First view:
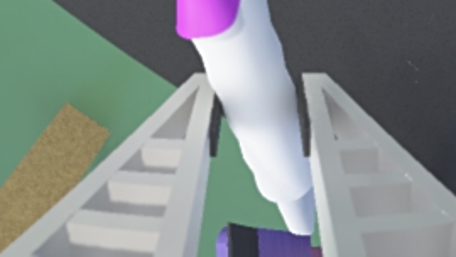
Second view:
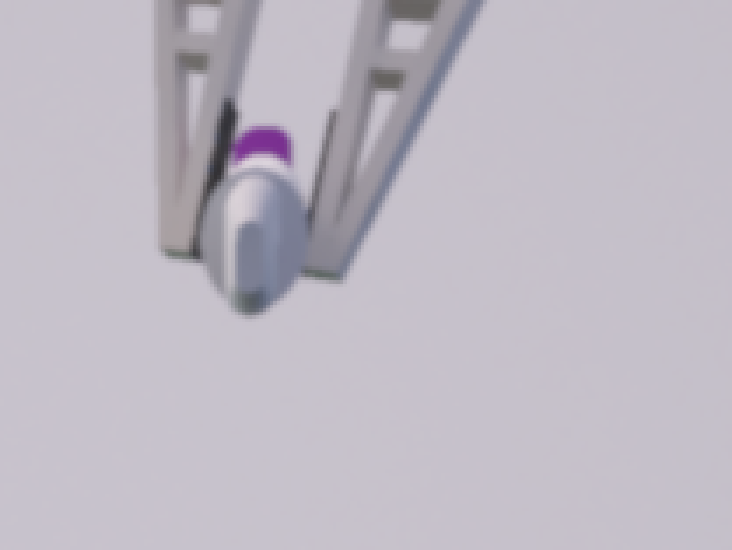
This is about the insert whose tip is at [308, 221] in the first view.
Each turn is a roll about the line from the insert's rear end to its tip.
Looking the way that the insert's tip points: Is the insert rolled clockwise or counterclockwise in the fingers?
clockwise
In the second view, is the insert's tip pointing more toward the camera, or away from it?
toward
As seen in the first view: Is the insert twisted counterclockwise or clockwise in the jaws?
clockwise
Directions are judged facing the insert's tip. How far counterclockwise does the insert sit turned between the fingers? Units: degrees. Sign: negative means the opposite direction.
7
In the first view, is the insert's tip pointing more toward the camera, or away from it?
away
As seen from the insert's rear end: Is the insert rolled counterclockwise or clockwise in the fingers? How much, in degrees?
clockwise, 7 deg
